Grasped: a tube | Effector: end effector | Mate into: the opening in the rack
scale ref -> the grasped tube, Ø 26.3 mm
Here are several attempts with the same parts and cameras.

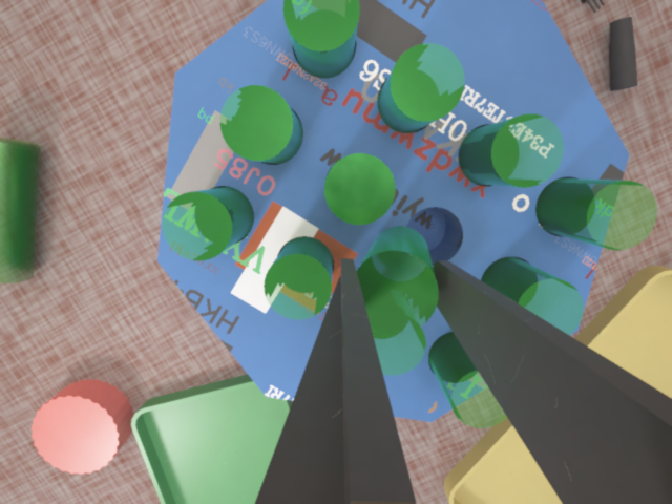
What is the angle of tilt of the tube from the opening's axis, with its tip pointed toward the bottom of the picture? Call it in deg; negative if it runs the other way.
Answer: +1
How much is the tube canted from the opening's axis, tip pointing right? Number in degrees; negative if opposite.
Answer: +10
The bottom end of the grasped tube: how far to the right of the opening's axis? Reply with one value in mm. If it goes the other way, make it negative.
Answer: -16
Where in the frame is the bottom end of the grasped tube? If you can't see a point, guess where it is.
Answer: (399, 253)

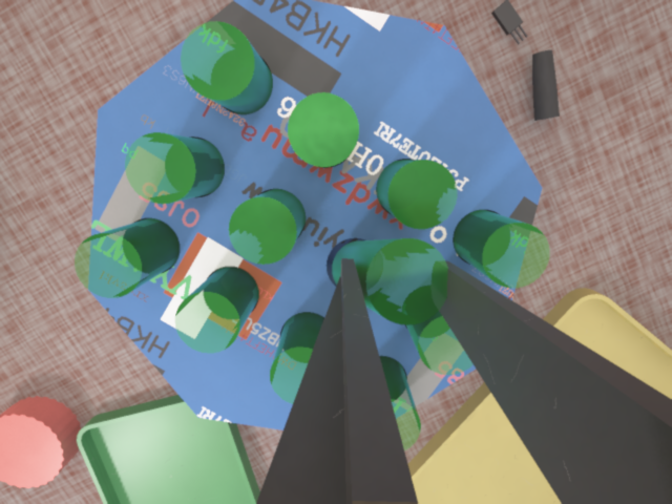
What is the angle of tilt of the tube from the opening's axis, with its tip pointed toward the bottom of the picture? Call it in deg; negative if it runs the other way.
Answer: +11
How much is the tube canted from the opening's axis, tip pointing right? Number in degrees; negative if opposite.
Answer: -9
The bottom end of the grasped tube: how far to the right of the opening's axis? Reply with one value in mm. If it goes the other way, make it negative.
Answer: +2
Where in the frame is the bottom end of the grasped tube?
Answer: (359, 269)

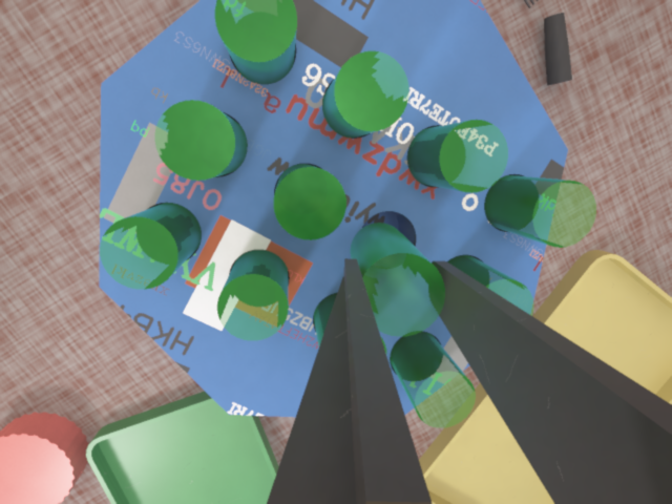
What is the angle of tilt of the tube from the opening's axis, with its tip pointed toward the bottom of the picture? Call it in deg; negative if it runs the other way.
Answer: +1
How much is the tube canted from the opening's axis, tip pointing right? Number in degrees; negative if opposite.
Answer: +7
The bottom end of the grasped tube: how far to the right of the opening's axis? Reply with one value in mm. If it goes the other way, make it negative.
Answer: -5
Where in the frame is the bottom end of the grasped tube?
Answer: (378, 250)

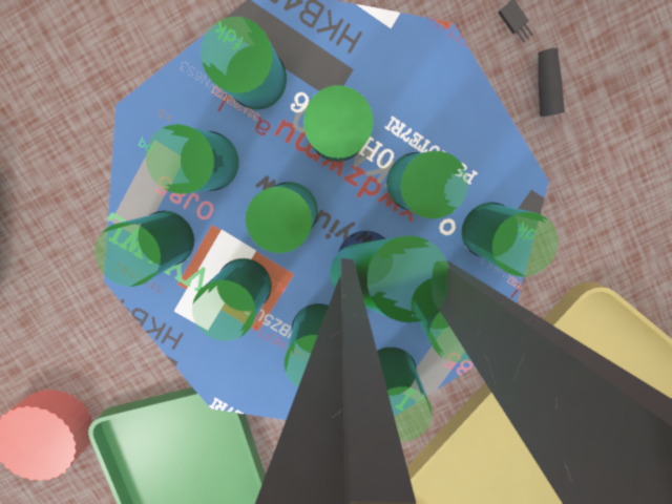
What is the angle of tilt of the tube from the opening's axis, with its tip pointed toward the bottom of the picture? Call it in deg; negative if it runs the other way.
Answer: +12
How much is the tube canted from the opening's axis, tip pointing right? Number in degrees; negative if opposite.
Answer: -10
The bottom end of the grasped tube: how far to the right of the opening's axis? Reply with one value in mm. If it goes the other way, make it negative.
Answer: -5
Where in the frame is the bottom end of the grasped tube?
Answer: (357, 272)

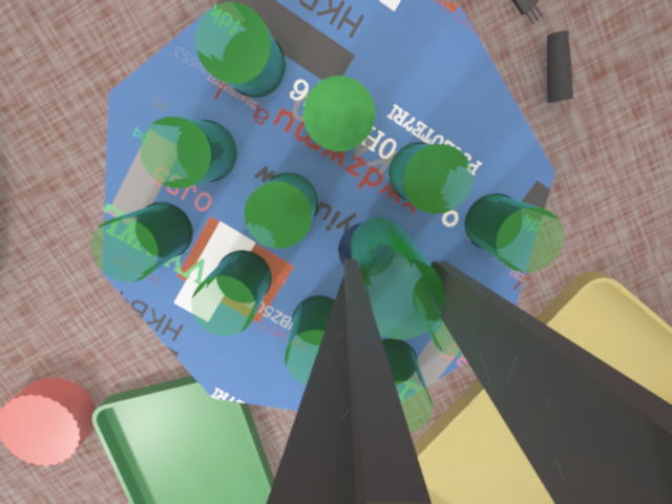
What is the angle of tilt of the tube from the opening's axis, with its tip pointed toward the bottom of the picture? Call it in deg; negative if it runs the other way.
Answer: 0
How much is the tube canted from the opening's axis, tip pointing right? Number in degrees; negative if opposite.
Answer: 0
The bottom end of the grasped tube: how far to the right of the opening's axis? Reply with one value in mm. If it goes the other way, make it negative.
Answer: +5
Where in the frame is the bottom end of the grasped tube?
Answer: (378, 244)
